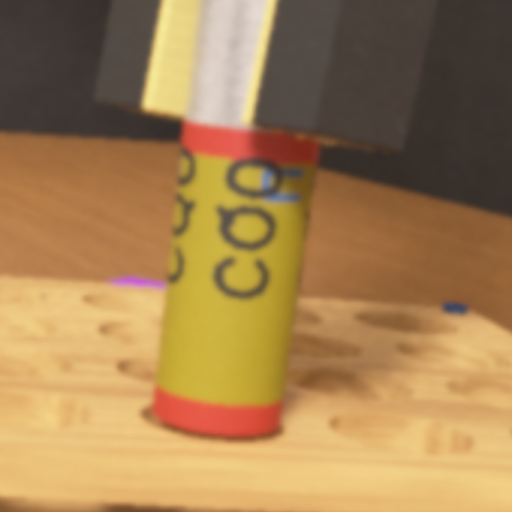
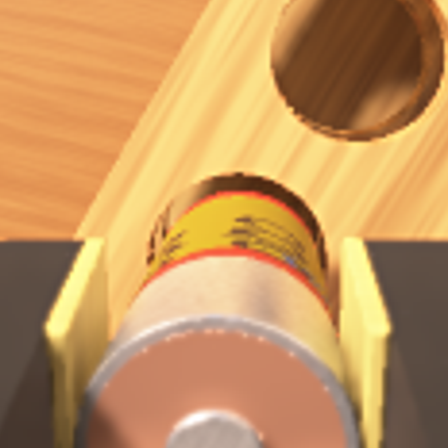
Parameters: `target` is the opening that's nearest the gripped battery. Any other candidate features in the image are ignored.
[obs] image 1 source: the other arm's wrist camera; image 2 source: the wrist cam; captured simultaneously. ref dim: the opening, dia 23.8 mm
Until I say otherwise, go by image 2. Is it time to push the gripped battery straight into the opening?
Yes. It's lined up and straight, so guide it straight in.
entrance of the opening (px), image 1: (212, 420)
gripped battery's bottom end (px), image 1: (215, 418)
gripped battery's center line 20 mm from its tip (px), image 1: (231, 297)
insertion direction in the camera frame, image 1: [-0.09, 0.95, 0.29]
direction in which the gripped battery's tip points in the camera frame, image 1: [-0.09, 0.95, 0.29]
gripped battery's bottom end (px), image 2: (239, 269)
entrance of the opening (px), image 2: (237, 262)
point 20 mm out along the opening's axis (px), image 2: (232, 294)
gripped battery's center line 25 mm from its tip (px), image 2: (233, 312)
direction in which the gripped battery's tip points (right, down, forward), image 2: [0.01, -0.27, 0.96]
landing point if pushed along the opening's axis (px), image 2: (239, 268)
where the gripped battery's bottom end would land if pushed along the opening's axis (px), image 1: (215, 419)
